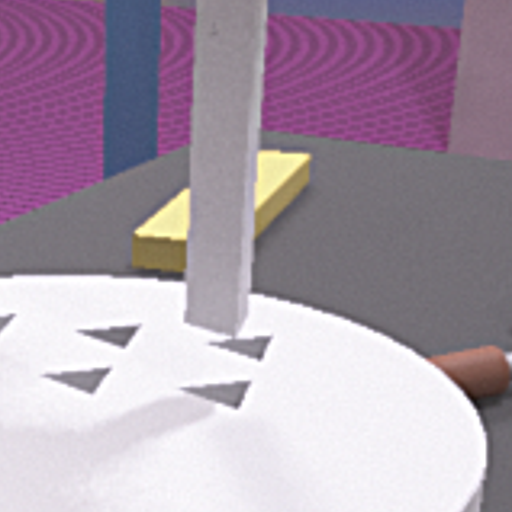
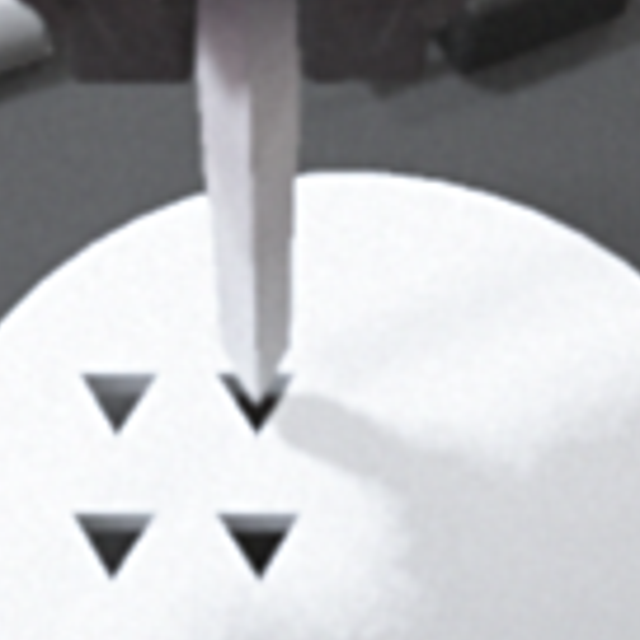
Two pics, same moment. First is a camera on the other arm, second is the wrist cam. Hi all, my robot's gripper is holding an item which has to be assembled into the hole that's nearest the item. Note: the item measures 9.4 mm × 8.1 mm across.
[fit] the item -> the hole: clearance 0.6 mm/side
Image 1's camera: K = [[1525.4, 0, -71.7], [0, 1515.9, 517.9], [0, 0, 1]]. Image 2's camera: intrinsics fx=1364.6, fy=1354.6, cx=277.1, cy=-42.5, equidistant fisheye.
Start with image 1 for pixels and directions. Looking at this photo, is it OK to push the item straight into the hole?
Yes. It's lined up and straight, so slide it straight in.
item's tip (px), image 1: (222, 328)
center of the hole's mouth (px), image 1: (222, 392)
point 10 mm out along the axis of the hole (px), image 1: (225, 325)
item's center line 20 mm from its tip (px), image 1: (230, 184)
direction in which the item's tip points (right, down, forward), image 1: [0.04, 0.89, 0.45]
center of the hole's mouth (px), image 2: (256, 393)
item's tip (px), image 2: (256, 367)
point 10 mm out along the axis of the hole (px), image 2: (256, 363)
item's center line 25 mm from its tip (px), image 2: (253, 277)
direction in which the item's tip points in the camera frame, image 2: [0.00, 0.67, 0.75]
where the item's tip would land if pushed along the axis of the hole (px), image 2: (256, 396)
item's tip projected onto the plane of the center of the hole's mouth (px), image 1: (219, 392)
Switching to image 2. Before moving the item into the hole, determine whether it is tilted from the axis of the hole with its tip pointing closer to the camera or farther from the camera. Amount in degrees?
0 degrees
